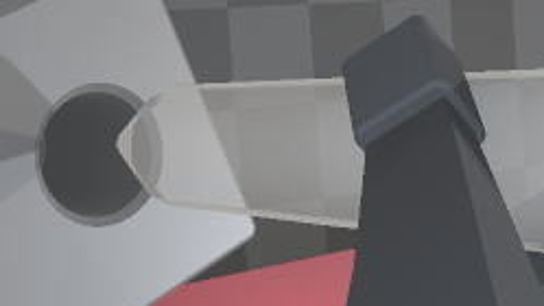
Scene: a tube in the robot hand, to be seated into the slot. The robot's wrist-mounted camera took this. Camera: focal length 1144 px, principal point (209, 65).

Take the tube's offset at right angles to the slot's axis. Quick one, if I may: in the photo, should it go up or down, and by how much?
Down, 2 mm
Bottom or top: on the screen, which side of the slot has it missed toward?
top
